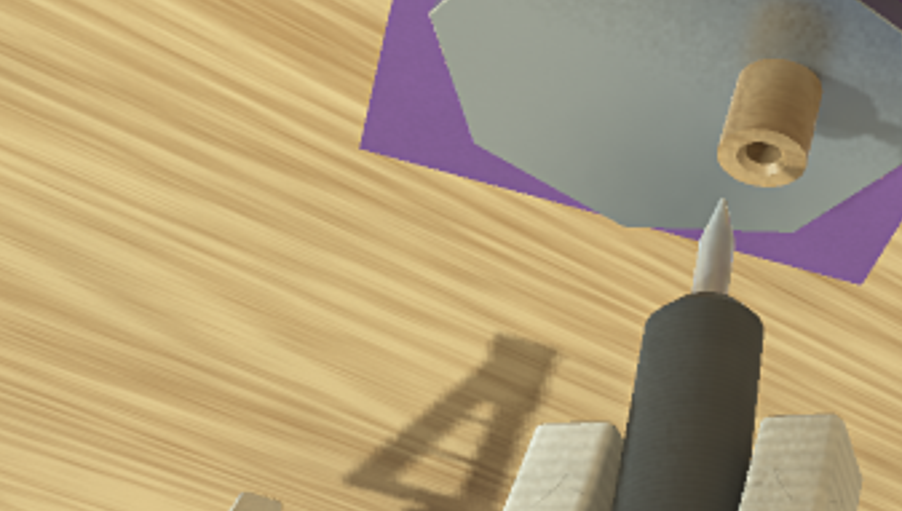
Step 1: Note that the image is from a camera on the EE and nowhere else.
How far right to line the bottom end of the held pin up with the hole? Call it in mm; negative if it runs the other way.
3
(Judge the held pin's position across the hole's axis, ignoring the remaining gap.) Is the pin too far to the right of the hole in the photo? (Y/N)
N
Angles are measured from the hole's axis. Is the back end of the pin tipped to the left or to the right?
right
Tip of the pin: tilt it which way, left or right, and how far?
6° to the right
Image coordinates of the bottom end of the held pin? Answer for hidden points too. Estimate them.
(723, 199)
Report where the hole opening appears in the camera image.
(762, 158)
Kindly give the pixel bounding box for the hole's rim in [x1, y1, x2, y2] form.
[744, 146, 779, 170]
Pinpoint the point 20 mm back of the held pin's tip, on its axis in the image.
(699, 365)
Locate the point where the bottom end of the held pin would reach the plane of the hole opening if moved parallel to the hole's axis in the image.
(737, 149)
